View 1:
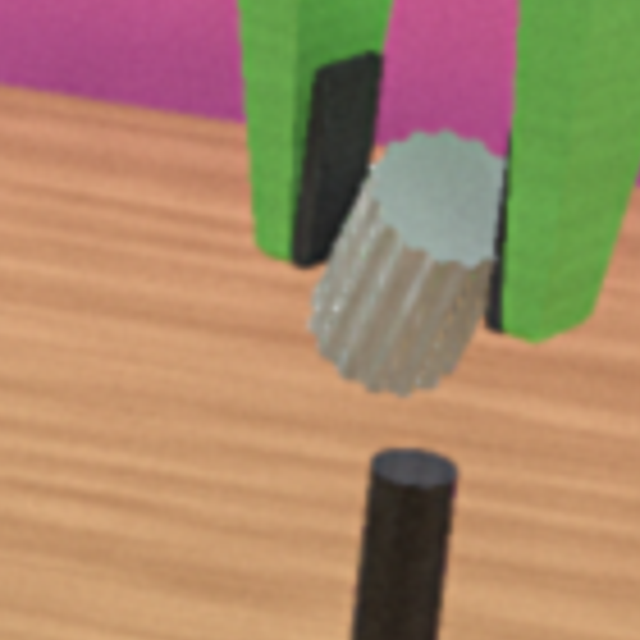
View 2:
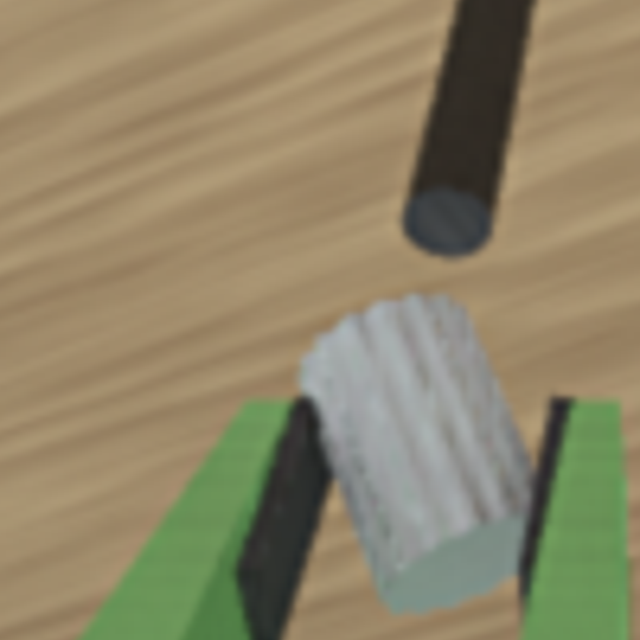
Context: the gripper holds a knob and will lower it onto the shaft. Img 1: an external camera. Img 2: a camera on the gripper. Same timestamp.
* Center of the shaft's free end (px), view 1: (414, 466)
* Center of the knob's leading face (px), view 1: (384, 329)
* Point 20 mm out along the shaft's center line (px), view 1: (439, 261)
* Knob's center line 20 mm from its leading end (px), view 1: (449, 201)
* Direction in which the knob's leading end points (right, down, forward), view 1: [-0.27, 0.65, 0.71]
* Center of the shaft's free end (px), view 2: (447, 224)
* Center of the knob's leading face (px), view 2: (384, 345)
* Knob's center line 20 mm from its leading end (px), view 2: (469, 558)
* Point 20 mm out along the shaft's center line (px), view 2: (410, 392)
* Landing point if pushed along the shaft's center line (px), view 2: (409, 241)
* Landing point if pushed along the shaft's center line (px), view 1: (369, 460)
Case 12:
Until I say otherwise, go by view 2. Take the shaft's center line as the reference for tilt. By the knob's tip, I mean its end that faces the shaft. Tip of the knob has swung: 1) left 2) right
1
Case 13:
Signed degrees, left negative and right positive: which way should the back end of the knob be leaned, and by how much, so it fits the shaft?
-30.4°
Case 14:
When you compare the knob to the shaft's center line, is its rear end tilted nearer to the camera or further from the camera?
Further
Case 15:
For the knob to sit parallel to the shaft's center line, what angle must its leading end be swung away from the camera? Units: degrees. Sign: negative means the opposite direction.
11.9
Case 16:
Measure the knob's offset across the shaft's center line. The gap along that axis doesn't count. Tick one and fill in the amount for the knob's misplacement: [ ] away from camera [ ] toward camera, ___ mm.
Away from camera, 2.9 mm
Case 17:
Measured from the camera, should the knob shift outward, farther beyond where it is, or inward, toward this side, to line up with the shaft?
Inward
